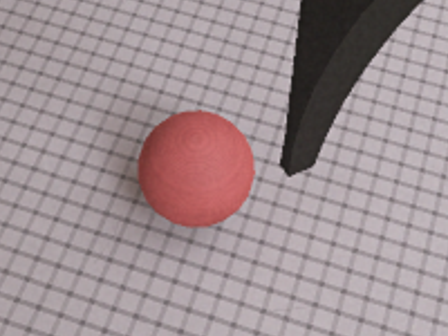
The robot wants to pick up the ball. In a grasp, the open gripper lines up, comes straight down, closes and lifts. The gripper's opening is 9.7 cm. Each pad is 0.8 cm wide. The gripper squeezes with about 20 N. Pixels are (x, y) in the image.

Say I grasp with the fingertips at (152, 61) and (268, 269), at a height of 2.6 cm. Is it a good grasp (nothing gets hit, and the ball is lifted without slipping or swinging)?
Yes
